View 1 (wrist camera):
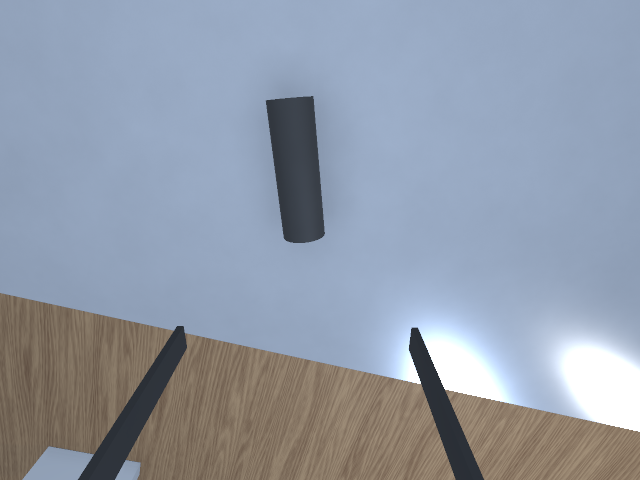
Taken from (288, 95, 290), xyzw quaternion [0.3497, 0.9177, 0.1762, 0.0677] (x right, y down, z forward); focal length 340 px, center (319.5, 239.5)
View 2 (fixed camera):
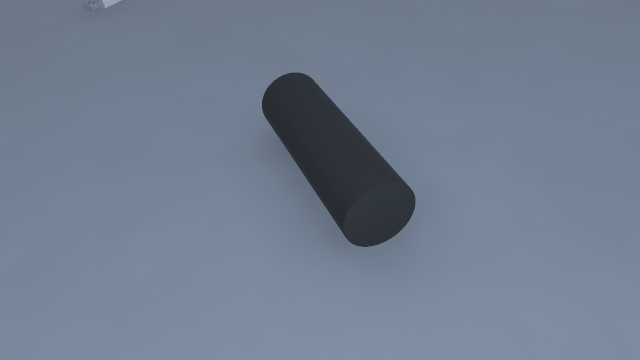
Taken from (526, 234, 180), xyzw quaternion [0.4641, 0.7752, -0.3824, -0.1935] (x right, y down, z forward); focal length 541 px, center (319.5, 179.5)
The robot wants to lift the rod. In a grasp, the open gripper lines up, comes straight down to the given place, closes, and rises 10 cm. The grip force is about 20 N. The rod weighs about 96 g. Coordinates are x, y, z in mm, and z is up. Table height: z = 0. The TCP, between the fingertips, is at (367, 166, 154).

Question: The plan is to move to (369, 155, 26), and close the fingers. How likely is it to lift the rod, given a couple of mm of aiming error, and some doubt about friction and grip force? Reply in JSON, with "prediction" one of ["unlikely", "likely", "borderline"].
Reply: {"prediction": "borderline"}
